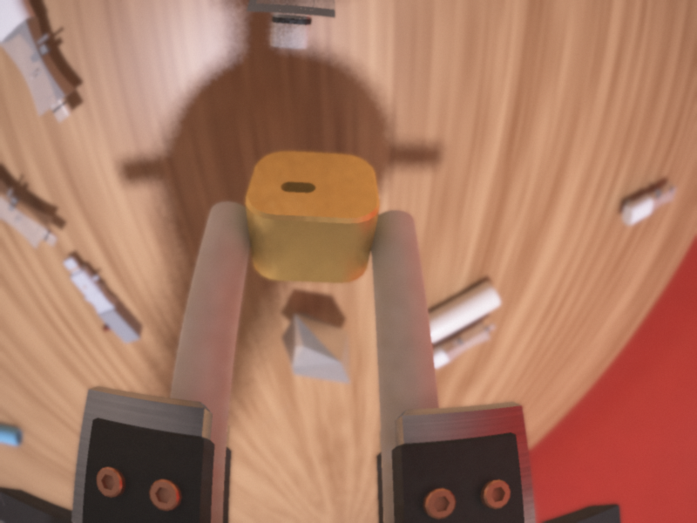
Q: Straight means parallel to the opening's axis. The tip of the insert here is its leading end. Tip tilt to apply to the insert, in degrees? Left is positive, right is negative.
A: -3°

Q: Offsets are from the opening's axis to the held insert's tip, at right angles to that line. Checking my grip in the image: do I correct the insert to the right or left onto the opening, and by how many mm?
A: Right, 2.0 mm
